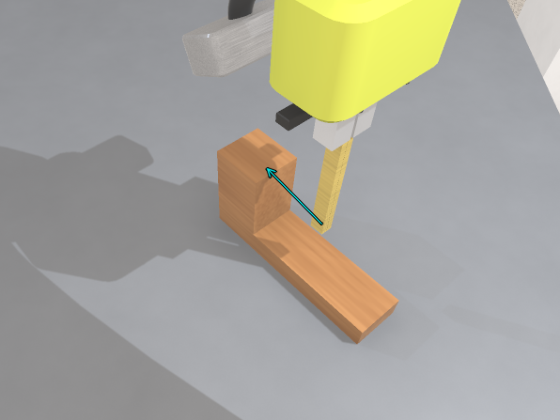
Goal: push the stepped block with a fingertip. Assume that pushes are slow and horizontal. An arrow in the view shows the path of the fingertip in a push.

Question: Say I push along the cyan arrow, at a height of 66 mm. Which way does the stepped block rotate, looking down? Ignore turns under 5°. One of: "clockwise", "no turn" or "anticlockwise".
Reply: no turn
